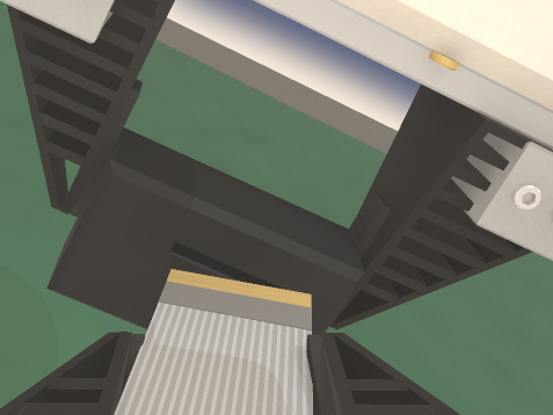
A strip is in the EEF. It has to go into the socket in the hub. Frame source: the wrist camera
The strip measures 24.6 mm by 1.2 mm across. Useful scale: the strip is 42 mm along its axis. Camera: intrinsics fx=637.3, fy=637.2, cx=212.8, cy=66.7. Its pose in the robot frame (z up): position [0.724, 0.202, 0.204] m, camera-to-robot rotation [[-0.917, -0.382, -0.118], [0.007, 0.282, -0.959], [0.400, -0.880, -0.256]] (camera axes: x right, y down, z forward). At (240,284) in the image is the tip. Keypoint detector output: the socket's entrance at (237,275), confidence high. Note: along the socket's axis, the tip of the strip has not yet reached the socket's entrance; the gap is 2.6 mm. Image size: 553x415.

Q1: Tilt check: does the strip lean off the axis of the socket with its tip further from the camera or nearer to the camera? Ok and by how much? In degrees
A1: further, 6°
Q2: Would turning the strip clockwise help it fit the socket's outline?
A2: Yes.
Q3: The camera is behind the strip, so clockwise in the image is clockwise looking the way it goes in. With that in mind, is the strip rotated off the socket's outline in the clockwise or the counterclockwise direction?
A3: It's rotated off in the counterclockwise direction.
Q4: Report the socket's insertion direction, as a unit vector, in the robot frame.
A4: [0.00, -1.00, 0.02]
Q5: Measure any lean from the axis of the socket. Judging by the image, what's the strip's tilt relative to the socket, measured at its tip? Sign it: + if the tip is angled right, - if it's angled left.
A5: 8°
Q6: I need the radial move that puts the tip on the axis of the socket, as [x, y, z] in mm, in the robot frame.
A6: [0.3, 0.0, -0.2]
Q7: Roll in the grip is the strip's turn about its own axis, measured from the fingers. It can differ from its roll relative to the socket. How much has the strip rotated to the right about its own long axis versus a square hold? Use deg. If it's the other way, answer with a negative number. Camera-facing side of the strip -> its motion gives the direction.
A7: +7
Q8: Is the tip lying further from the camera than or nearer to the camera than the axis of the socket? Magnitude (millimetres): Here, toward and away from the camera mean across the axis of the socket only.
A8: 0.0 mm
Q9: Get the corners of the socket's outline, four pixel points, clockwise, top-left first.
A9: (175,243), (302,298), (297,306), (170,252)
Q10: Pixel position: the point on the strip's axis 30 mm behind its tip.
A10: (216,409)
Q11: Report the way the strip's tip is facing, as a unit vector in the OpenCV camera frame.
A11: [0.14, -0.21, 0.97]
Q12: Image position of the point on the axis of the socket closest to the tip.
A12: (238,284)
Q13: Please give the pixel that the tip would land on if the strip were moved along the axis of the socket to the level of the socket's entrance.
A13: (239,275)
